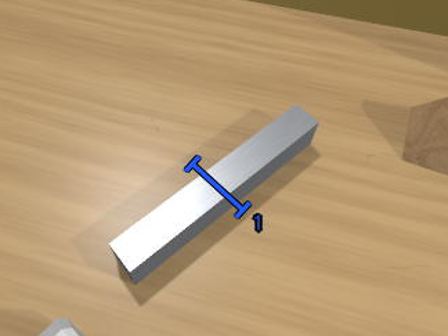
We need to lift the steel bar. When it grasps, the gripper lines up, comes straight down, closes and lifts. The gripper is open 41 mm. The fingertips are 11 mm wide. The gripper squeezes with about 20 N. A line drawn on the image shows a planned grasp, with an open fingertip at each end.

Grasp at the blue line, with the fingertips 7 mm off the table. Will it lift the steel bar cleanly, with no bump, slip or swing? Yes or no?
Yes
